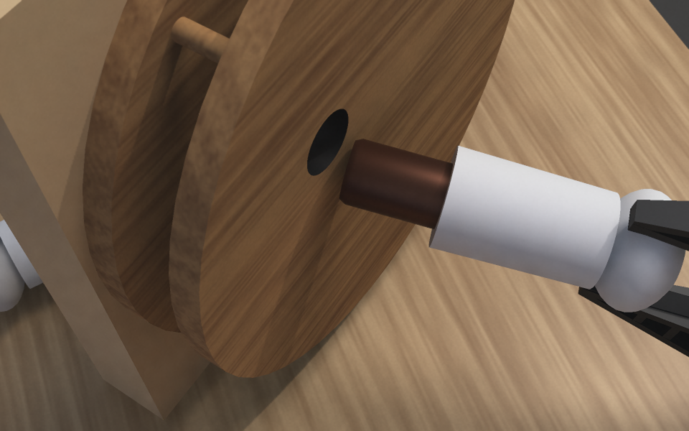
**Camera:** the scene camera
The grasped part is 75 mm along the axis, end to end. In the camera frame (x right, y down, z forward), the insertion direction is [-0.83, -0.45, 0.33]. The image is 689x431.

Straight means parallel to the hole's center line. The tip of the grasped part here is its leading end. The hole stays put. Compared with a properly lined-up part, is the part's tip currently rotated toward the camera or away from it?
The tip is rotated 17° toward the camera.
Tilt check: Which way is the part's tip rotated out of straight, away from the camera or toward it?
The tip is rotated 17° toward the camera.
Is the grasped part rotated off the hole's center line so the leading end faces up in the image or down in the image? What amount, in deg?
12° down
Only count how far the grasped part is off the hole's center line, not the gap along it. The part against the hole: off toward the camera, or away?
away
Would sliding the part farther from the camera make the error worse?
Yes
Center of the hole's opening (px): (328,142)
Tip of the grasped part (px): (347,169)
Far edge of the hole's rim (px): (339,148)
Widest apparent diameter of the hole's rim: 73 px
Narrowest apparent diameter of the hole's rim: 28 px
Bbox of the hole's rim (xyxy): [307, 108, 348, 175]
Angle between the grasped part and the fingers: 0°
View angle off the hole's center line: 68°
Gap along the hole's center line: 0.26 cm
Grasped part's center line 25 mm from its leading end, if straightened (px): (443,219)
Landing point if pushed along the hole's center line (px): (338,164)
